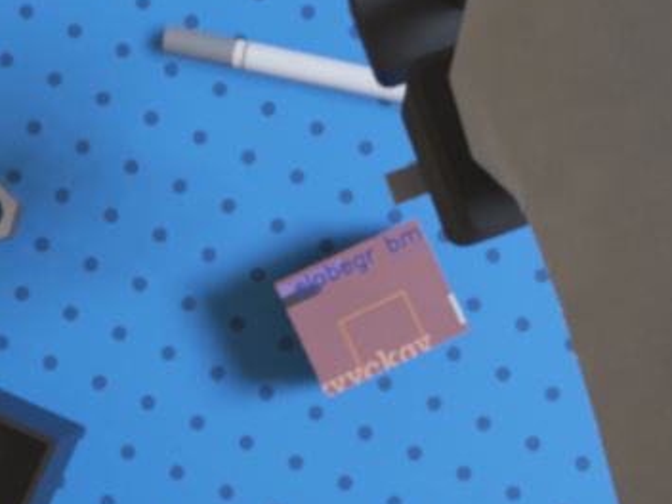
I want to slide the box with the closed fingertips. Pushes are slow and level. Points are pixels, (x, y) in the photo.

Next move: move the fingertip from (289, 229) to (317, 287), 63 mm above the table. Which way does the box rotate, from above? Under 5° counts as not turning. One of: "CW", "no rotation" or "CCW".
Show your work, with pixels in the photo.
In the photo, it goes mostly down.
The center of mass is at (371, 305).
The push's line passes left of the center of mass.
Pushing down, left of the center of mass, turns it counterclockwise.
Answer: CCW
